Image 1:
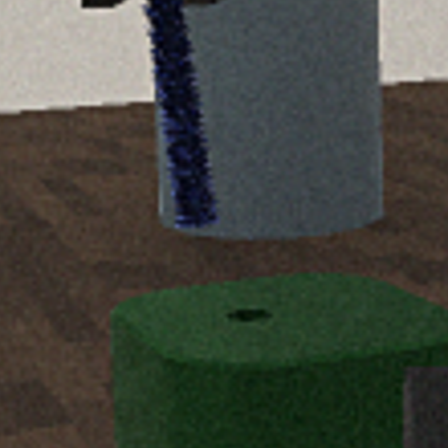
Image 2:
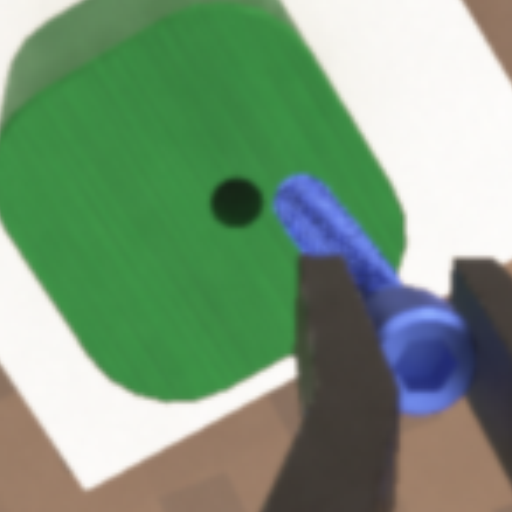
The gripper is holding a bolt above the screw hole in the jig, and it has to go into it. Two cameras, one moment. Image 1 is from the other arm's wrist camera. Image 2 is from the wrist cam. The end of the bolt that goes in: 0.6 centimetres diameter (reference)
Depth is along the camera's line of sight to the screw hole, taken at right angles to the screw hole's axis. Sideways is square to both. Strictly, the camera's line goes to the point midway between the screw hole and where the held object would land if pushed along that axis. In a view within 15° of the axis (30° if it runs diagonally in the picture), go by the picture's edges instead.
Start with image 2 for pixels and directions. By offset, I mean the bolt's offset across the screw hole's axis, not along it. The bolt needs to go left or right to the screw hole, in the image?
Left
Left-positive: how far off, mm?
-7 mm
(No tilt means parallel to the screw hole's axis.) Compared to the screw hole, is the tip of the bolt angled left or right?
Left.
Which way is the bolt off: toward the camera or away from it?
Toward the camera, 3 mm.
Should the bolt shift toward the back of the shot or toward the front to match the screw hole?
Toward the back
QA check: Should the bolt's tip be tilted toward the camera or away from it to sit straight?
The tip should be tilted 2° away from the camera.
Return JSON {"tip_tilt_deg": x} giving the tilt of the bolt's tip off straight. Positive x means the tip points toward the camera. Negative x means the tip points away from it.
{"tip_tilt_deg": 2}
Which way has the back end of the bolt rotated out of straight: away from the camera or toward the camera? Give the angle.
Away from the camera, 2°
